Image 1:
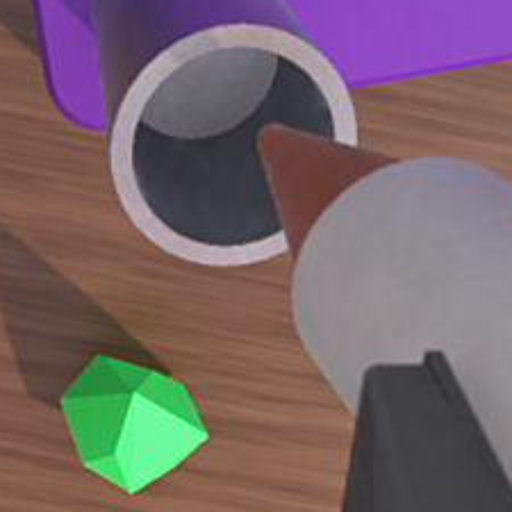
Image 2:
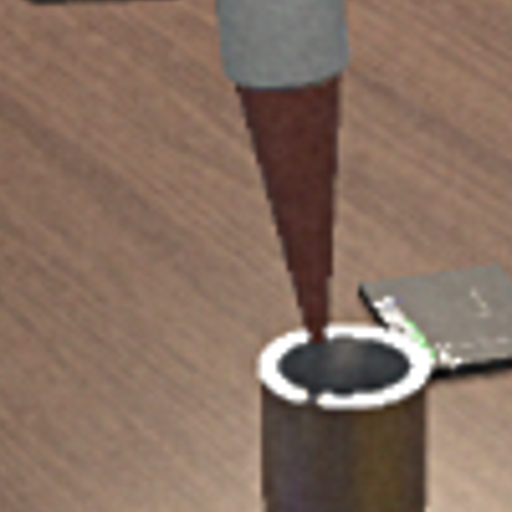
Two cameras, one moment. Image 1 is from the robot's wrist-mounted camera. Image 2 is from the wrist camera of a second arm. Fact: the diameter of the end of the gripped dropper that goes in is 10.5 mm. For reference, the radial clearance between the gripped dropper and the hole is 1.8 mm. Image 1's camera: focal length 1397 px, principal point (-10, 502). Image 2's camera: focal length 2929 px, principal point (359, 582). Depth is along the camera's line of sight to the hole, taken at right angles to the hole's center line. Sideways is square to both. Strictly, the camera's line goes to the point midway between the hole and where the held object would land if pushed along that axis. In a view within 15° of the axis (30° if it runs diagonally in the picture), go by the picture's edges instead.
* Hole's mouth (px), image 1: (232, 150)
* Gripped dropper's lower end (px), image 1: (271, 139)
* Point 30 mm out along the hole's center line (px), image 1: (299, 319)
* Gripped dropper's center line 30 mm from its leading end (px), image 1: (422, 289)
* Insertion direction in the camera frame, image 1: [0.04, -0.51, 0.86]
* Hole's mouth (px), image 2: (344, 365)
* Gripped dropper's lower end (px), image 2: (318, 338)
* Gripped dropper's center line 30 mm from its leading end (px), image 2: (285, 52)
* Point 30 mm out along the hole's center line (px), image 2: (343, 85)
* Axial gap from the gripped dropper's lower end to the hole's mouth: 2.7 mm
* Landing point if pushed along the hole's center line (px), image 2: (318, 362)
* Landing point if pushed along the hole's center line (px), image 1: (266, 128)
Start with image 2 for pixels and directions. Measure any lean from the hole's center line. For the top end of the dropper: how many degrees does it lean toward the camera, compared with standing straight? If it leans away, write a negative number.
-3°
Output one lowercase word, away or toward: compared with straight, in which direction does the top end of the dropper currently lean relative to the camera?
away
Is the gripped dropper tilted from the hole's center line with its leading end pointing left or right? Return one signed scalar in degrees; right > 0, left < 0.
+6
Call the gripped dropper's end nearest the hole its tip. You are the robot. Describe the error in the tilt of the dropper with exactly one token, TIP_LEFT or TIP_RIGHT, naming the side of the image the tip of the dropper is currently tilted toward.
TIP_RIGHT
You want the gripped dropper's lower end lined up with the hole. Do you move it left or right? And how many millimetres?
Right, 2.6 mm
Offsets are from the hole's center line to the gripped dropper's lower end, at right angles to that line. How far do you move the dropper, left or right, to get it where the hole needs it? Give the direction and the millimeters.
2.6 mm right
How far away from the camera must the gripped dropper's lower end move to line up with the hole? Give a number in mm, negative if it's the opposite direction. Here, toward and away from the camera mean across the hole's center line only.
-0.6
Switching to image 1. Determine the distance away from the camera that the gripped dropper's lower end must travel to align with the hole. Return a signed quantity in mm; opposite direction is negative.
+0.4
